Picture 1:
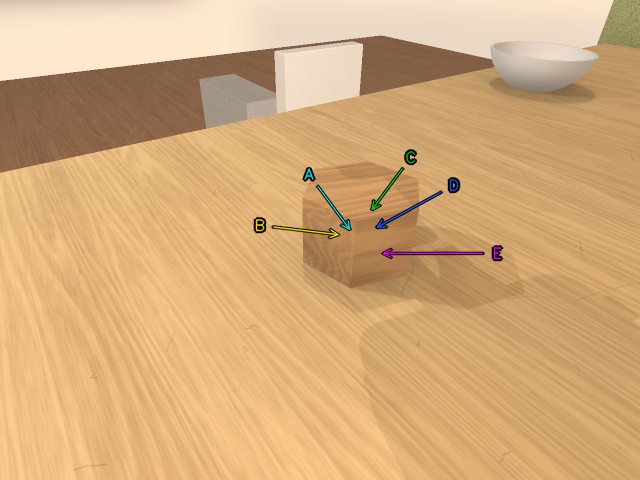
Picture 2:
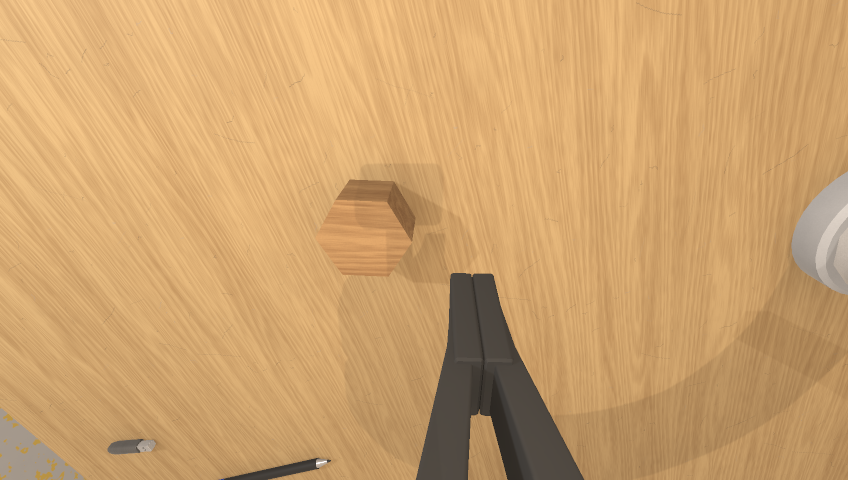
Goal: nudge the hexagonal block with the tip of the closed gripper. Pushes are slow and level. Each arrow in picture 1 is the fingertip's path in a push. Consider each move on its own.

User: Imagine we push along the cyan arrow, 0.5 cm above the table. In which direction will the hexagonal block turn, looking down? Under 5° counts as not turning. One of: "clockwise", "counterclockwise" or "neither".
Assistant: neither

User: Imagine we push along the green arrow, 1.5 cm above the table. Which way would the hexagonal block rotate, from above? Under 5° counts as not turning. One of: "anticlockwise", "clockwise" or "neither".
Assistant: neither
